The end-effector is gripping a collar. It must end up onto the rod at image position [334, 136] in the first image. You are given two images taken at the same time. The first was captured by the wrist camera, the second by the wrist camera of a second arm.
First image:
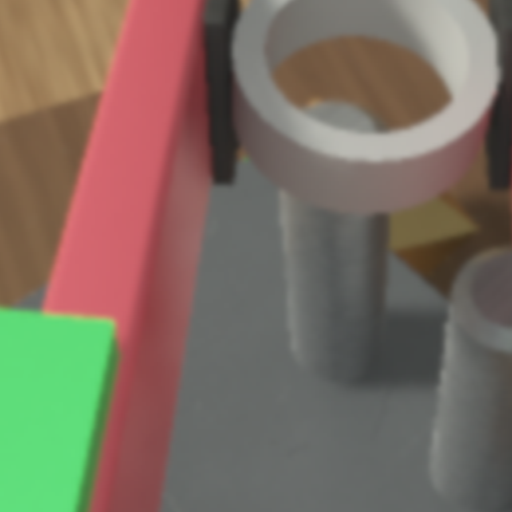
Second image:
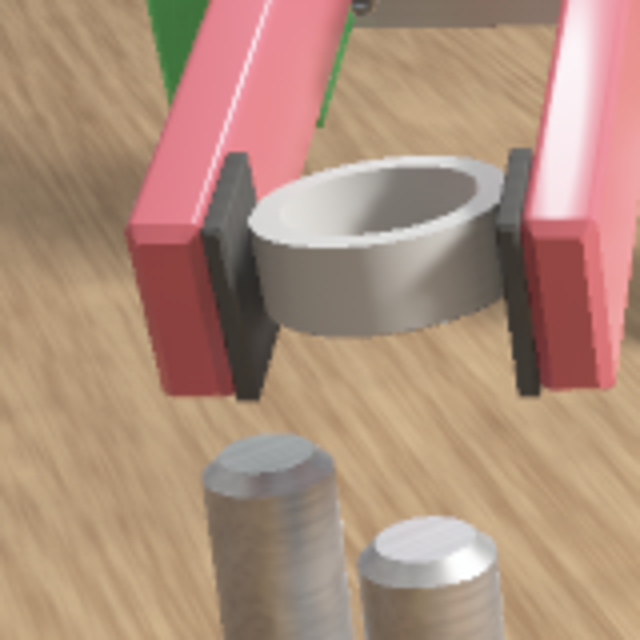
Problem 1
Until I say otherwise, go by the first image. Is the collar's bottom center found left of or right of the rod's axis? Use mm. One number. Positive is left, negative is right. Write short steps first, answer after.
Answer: Bottom at [359, 109], rod at [334, 136]
Gap along the axis ≈ 22.8 mm
Pushed straight on, it lands at [358, 223]
Its miss has a component of 22.9 px right
Scale that way ≈ 8.44 px/mm
Offset = 22.9 / 8.44 = 2.7 mm
So: -2.7

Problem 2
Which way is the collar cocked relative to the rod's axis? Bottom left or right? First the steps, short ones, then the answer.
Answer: Bottom at [359, 109]
10 mm back along its center line: [367, 50]
If it were straight, that would be at [359, 50]
The difference has a component of 7.2 px right
At about 10.18 px/mm, that's 7.2 / 10.18 = 0.7 mm
Its back end leans asin(0.7 / 10) = 4° that way, so its bottom points left
So: Left

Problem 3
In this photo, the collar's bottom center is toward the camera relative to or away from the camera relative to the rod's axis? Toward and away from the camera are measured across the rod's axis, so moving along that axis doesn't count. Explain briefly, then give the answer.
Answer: The first image: bottom at [359, 109], rod at [334, 136]
The second image: bottom at [395, 288], rod at [425, 538]
Let g be the gap along the axis, d the offset away from the first image's camera, and s the offset to the right in the first image
s ≈ 2.7 mm
In the first image it looks 2.9 mm out along the axis: 0.58 g + 0.82 d - 0.01 s = 2.9
In the second image it looks 26.2 mm out along the axis: 0.9 g - 0.44 d + 0.08 s = 26.2
Solving: g = 22.7 mm, d = -12.5 mm
So: Toward
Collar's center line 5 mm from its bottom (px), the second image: [387, 243]
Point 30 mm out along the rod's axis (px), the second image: [398, 267]
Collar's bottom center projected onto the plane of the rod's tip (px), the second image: [415, 486]

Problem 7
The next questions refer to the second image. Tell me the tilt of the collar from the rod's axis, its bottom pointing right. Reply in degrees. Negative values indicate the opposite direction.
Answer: 4

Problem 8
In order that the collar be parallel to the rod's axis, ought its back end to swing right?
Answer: Yes

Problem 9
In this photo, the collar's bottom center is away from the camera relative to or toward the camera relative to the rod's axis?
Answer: Away
